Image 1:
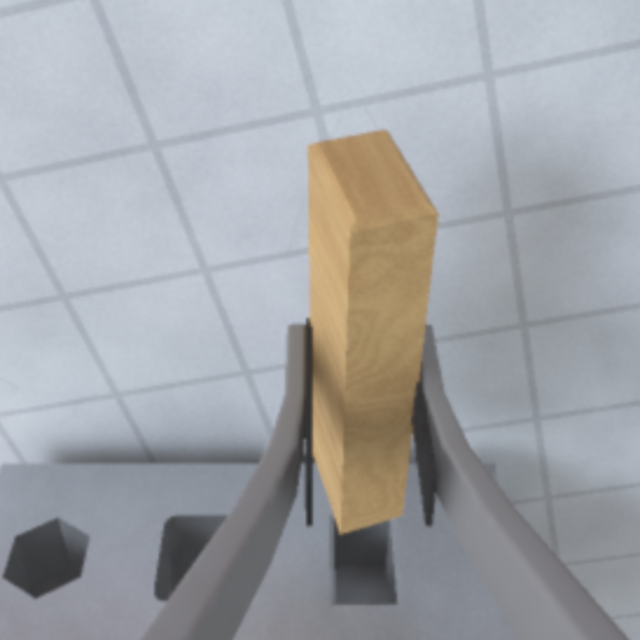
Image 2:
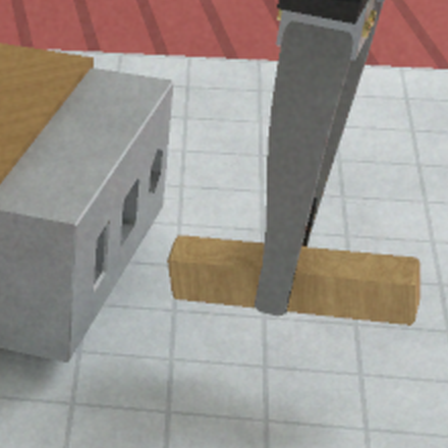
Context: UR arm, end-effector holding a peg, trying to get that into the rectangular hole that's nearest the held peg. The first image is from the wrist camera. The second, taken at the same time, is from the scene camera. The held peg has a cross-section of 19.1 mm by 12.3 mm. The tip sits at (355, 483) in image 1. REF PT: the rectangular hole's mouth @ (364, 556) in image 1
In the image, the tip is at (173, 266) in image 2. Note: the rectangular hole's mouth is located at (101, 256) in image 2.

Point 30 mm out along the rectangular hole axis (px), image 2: (187, 273)
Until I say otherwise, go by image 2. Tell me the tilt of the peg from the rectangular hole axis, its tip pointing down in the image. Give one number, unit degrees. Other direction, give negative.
5
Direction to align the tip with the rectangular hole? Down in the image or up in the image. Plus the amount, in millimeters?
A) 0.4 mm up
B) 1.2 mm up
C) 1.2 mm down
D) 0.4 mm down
C
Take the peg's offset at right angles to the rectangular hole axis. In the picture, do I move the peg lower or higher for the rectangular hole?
Move it lower in the picture.
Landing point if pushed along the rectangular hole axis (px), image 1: (351, 555)
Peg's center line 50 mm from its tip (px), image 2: (323, 282)
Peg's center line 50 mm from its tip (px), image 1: (363, 314)
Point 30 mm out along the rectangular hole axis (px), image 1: (369, 466)
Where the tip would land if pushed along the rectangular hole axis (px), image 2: (103, 253)
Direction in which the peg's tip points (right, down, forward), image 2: [-0.90, -0.12, 0.42]
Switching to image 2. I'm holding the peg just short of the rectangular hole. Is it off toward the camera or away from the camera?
It's off away from the camera.
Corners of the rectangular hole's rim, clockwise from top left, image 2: (108, 223), (105, 271), (94, 289), (97, 240)
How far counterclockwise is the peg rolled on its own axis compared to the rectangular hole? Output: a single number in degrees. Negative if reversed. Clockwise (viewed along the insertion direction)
17
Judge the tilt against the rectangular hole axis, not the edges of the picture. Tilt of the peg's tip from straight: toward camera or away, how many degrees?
Away, 3°
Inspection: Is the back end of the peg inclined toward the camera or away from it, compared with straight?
The back end is inclined 3° toward the camera.
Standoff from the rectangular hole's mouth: 24.4 mm
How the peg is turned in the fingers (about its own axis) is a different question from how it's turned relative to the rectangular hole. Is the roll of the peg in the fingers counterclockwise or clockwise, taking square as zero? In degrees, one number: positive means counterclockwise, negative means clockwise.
17
